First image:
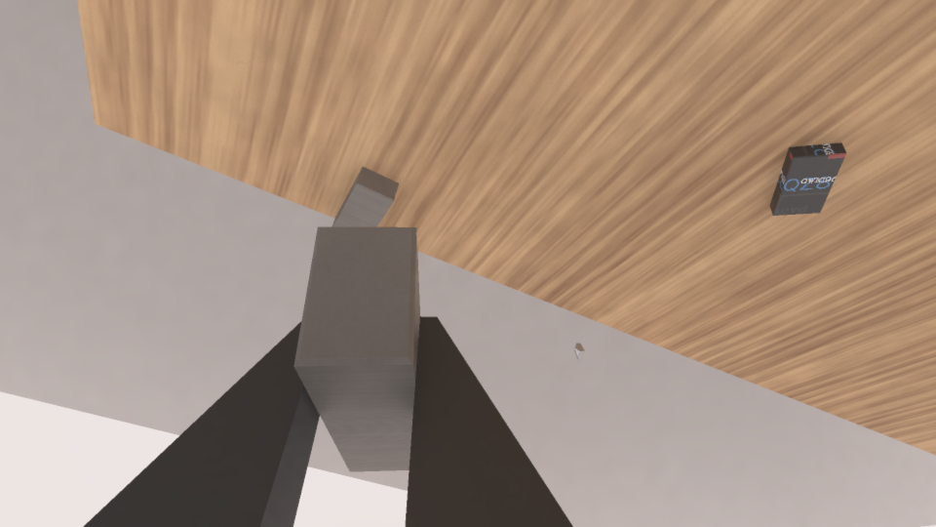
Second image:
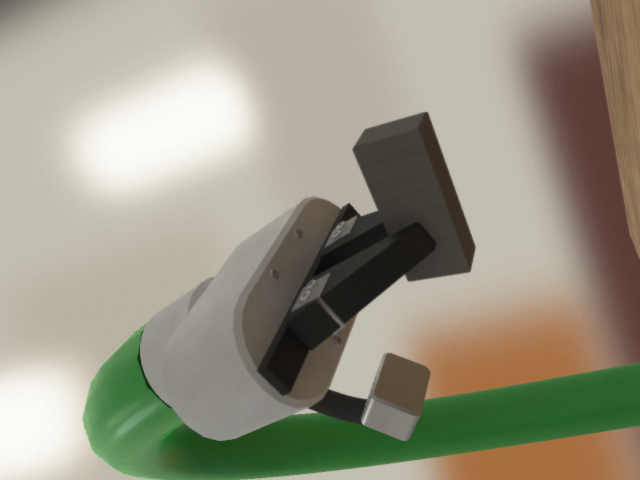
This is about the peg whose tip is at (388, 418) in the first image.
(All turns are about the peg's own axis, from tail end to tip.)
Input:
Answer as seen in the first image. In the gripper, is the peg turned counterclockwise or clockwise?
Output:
counterclockwise
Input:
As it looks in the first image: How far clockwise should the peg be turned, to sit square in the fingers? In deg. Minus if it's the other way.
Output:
+2
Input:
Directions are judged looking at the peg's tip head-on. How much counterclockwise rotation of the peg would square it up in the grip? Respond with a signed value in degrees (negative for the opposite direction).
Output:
+2
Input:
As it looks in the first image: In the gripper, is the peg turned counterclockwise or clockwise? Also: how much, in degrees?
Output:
counterclockwise, 2°
